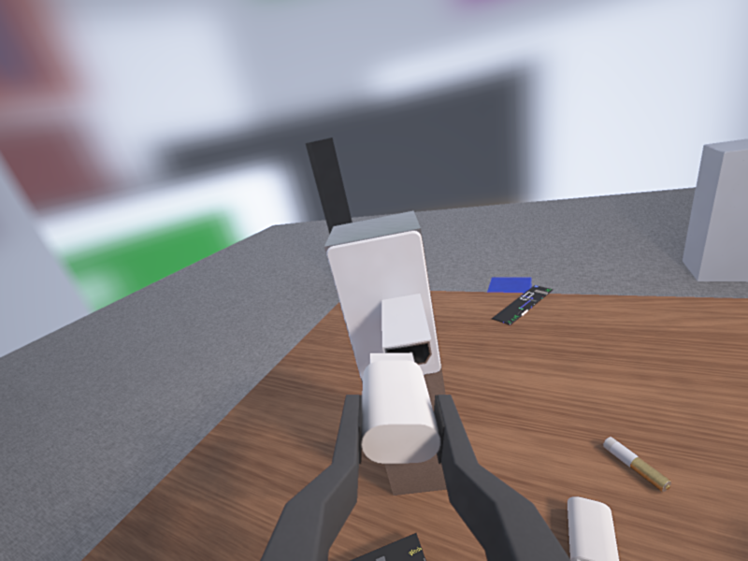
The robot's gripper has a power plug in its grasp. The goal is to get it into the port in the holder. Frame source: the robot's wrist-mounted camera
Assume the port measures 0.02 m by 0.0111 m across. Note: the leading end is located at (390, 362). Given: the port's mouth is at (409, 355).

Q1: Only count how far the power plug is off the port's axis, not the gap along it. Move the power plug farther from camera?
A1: No
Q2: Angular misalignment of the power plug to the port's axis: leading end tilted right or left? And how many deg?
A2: 3° left
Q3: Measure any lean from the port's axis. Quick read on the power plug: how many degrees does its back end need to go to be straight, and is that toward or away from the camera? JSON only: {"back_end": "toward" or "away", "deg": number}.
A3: {"back_end": "away", "deg": 6}
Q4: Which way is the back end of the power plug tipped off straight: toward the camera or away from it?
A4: The back end is tipped toward the camera.
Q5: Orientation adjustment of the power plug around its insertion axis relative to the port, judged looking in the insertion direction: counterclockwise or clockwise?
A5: counterclockwise
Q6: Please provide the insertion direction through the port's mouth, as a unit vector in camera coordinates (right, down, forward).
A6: [0.02, -0.41, 0.91]
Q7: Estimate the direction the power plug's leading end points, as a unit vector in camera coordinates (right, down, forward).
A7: [-0.02, -0.31, 0.95]
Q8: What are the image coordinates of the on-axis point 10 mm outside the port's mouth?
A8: (410, 369)
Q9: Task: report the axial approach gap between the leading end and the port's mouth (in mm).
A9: 3.2
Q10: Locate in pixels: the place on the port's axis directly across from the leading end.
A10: (409, 359)
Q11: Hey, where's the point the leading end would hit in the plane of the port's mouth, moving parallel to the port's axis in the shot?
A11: (390, 358)
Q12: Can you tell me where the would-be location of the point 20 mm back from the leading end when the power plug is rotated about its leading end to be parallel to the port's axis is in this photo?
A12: (392, 393)
